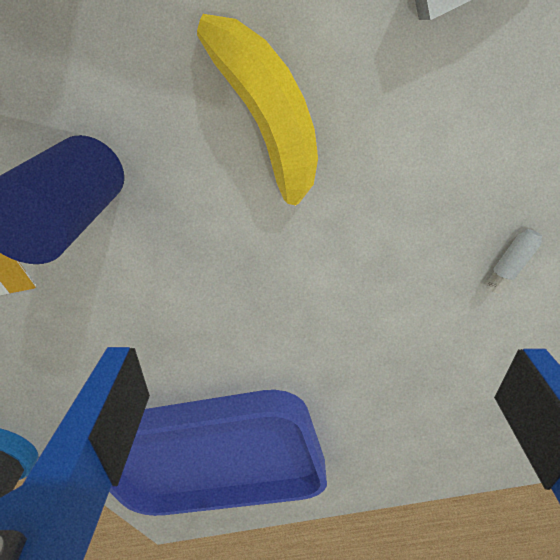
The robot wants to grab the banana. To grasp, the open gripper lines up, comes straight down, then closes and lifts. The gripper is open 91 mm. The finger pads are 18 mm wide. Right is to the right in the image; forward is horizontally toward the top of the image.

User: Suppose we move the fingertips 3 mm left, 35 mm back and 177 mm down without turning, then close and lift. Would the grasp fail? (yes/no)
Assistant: yes

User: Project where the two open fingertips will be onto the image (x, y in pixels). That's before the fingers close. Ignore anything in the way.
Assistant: (227, 208) and (359, 208)
